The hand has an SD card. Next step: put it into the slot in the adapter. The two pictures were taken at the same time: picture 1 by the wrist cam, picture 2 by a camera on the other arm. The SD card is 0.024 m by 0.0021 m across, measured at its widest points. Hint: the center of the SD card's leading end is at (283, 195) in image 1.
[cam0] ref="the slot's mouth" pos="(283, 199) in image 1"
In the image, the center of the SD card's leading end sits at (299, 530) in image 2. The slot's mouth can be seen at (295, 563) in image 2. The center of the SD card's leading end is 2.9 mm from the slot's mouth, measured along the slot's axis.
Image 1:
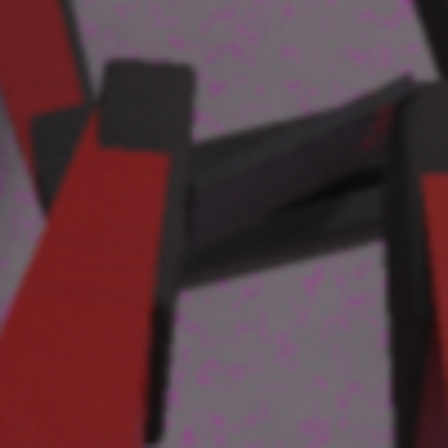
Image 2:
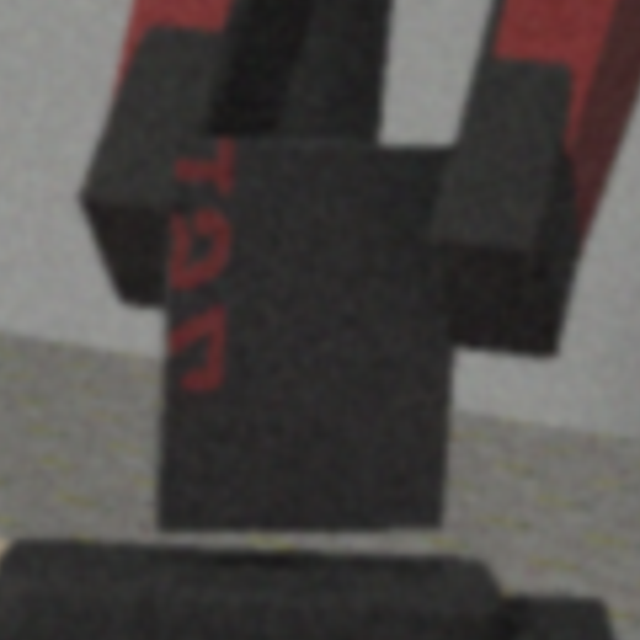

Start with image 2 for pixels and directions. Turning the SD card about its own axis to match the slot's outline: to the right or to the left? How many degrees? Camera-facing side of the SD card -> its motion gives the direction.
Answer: left, 12°
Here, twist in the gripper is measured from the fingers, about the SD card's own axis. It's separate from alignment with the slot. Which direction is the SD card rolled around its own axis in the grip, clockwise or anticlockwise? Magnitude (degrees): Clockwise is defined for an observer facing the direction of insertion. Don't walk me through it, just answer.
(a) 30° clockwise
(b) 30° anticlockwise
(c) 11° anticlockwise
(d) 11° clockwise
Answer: b
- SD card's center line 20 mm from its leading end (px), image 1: (295, 159)
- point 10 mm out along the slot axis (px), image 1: (289, 184)
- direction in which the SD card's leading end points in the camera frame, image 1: [-0.05, 0.40, 0.92]
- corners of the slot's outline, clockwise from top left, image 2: (146, 553), (441, 565), (444, 573), (146, 561)
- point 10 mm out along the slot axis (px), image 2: (301, 445)
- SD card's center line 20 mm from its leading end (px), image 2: (313, 291)
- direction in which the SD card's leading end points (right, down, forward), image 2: [-0.05, 0.99, 0.13]
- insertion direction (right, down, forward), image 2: [-0.05, 0.99, 0.10]
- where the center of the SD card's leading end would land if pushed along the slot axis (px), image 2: (297, 564)
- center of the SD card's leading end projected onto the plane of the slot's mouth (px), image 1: (281, 199)
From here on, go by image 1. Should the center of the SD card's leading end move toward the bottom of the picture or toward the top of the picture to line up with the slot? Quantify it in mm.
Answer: 0.0 mm
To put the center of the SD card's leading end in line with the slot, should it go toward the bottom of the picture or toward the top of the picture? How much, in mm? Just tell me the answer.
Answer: 0.0 mm
